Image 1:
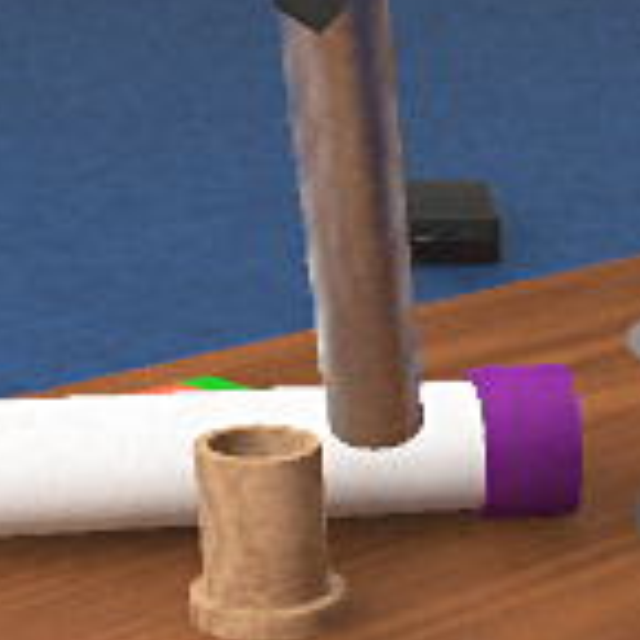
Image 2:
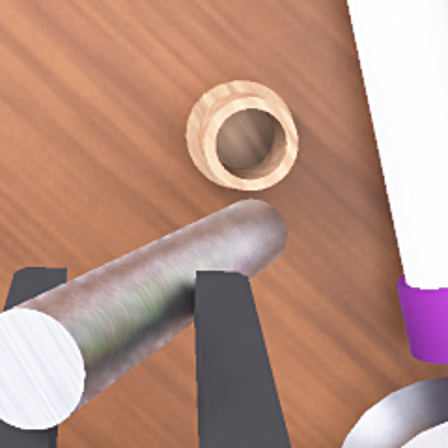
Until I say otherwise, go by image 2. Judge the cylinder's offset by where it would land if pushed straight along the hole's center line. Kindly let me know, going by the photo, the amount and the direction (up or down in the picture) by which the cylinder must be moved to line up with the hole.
Up, 14 mm
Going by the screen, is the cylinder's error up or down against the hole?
The error is down on the screen.
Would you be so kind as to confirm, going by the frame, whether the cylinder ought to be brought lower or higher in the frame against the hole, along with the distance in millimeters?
Higher, 14 mm
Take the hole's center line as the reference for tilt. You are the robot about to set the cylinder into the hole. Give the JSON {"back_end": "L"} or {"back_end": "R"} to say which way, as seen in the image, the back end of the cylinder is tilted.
{"back_end": "L"}
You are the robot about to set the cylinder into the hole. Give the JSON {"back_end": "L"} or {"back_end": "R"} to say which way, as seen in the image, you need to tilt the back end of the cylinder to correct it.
{"back_end": "R"}
